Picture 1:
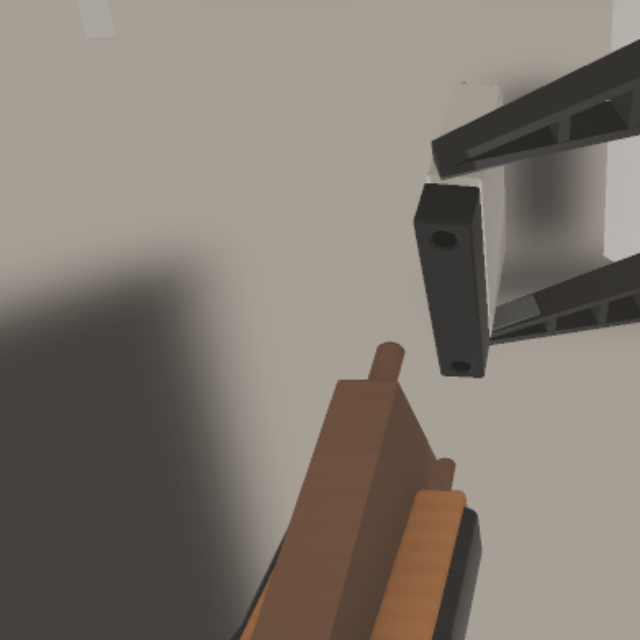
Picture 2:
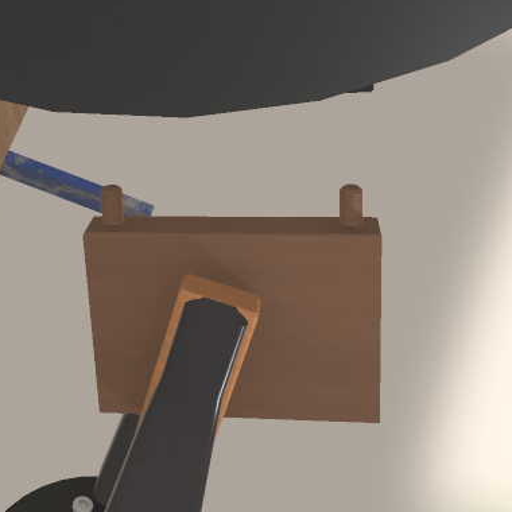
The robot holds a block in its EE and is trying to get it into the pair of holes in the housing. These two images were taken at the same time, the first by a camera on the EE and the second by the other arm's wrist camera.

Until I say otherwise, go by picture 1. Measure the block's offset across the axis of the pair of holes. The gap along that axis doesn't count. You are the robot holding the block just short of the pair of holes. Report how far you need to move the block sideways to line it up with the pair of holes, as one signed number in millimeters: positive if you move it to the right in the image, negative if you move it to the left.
+1.5 mm
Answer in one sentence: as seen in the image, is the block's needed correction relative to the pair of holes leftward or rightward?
Its needed correction is rightward.
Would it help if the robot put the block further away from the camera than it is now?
No
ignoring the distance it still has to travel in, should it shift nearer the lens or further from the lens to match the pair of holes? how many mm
nearer the lens, 2.0 mm
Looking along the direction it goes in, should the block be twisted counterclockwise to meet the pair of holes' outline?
No.
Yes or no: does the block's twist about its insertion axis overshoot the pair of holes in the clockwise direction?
No
